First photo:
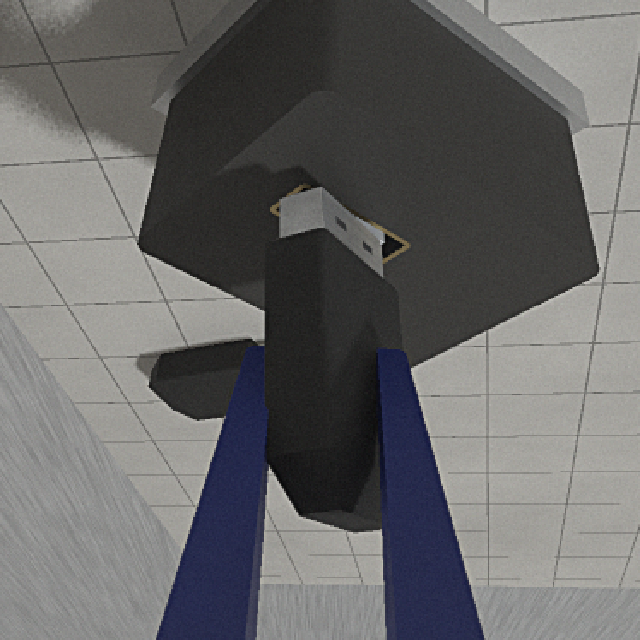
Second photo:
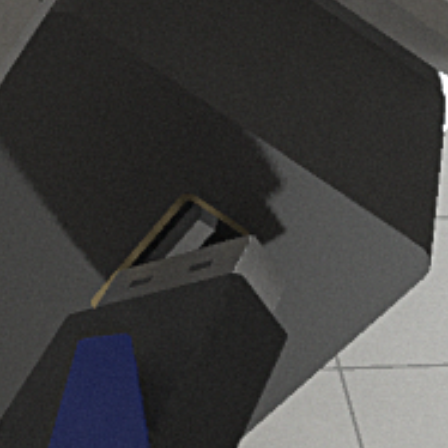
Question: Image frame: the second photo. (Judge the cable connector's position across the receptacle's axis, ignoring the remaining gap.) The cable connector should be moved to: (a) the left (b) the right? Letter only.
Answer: a
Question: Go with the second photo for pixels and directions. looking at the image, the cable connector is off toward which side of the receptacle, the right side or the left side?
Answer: the right side
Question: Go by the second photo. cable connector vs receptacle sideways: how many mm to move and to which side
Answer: 3.7 mm, left
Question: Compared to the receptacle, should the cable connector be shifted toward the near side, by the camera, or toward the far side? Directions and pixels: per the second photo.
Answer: Toward the far side, 3.1 mm.
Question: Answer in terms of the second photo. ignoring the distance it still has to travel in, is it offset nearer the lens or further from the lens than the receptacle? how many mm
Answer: nearer the lens, 3.1 mm
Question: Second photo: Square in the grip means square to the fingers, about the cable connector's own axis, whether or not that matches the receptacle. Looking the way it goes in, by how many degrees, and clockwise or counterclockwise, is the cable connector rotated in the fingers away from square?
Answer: It's rotated 28° counterclockwise away from square.
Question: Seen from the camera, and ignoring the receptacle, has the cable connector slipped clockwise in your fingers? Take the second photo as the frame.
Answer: No
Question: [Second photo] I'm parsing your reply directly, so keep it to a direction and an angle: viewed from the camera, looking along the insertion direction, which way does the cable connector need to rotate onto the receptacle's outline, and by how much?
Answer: counterclockwise 22°
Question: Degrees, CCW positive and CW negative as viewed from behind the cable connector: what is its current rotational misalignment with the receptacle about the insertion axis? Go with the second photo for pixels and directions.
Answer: -22°
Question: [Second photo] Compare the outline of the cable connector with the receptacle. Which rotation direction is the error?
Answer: Clockwise
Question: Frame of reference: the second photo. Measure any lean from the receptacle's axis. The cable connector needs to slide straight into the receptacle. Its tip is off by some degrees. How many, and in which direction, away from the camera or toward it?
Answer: 8 degrees, toward the camera.
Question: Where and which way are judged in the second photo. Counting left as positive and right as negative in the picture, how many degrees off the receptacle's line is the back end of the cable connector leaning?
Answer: 8°
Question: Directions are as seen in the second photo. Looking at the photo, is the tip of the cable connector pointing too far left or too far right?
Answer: It's pointing too far right.
